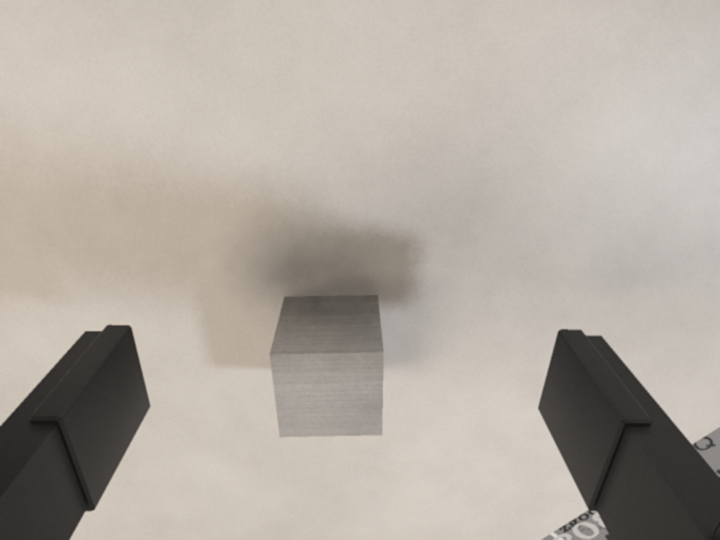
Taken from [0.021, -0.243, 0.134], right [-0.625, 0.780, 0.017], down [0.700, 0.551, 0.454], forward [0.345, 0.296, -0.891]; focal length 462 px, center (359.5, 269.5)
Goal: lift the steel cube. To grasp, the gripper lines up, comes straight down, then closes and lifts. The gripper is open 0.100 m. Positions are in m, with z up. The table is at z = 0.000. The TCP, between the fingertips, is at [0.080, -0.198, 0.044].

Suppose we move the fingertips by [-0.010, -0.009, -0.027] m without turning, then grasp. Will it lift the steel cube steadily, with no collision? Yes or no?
No

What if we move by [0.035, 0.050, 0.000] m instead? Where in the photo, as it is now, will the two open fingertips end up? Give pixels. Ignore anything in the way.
[241, 520] and [567, 520]

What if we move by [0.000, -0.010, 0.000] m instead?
[104, 347] and [520, 351]
